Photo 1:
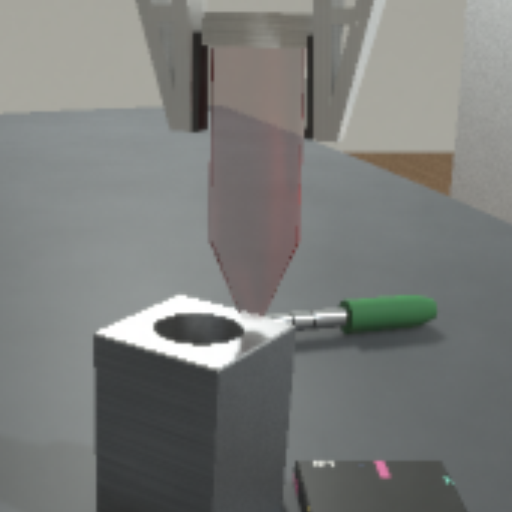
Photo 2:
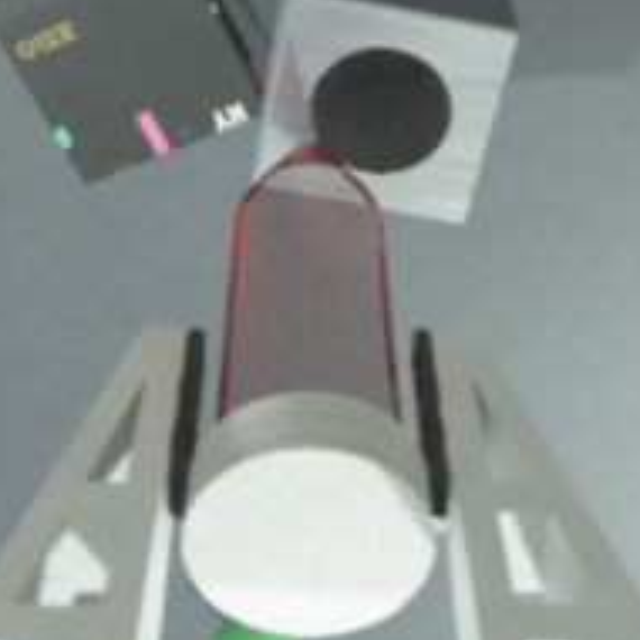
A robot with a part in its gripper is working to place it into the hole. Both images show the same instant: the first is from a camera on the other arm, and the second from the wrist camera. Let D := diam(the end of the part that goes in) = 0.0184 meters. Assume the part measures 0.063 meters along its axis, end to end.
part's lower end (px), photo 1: (251, 317)
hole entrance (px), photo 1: (198, 328)
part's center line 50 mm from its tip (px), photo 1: (257, 77)
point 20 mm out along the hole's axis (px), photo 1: (201, 236)
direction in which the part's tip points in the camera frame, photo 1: [-0.01, 0.93, 0.36]
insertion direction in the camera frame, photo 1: [-0.02, 0.91, 0.40]
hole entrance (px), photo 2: (380, 112)
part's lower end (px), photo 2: (308, 154)
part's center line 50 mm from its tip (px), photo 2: (308, 433)
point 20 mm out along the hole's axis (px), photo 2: (384, 191)
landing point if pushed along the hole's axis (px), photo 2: (309, 146)
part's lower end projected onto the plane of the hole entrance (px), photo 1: (250, 327)

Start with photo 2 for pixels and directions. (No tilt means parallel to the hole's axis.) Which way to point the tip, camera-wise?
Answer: Away from the camera.

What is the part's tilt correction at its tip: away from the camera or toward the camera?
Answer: The tip needs 2° away from the camera.

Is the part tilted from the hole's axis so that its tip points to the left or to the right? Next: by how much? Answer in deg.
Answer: left, 2 degrees

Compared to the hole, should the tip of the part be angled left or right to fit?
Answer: Right.

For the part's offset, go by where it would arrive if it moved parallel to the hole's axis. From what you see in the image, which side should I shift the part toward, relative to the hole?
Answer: The right

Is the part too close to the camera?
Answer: No.
